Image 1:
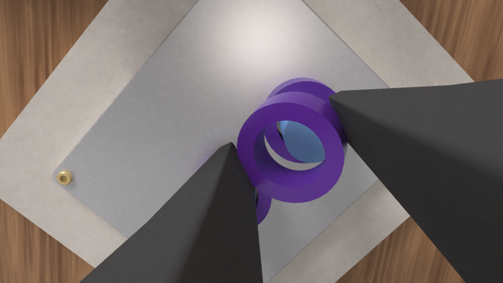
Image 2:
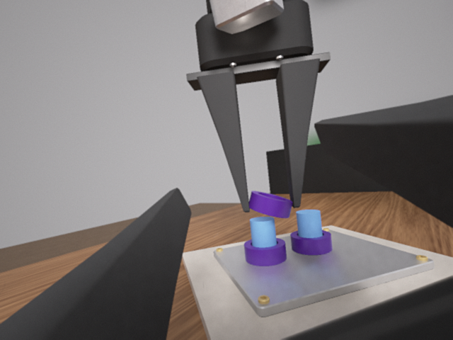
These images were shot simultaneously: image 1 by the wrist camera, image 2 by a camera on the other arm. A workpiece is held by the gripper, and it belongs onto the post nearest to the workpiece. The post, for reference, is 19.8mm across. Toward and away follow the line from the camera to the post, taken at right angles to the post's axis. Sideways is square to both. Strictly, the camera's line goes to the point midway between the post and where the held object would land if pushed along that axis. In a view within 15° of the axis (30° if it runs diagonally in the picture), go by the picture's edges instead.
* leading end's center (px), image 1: (296, 140)
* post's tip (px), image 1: (312, 136)
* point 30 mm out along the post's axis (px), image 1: (329, 164)
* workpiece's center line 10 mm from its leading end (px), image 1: (290, 152)
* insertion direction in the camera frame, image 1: [0.00, -0.27, 0.96]
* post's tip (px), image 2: (261, 219)
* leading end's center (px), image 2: (268, 211)
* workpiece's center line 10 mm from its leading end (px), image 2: (271, 199)
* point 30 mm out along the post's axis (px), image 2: (258, 182)
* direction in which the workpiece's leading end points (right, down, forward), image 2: [-0.23, 0.97, 0.05]
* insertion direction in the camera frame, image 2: [0.10, 1.00, -0.01]
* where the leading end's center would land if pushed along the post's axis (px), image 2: (269, 219)
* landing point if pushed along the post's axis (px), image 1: (294, 135)

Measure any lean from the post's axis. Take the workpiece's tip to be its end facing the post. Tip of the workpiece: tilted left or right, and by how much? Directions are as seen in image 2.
Left by 19°

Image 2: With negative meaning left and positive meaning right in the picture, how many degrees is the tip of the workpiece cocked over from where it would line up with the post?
-19°

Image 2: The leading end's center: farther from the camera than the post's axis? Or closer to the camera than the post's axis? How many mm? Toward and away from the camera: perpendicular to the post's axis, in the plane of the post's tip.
closer, 2.7 mm
